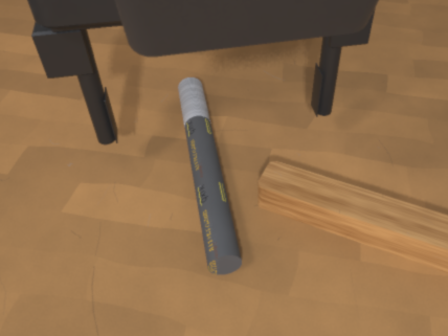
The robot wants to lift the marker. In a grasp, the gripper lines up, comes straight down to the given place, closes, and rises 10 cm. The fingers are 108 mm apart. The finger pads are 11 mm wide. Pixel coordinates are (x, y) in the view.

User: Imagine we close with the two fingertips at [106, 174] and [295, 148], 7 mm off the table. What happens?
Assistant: It's held firmly, and lifts cleanly.
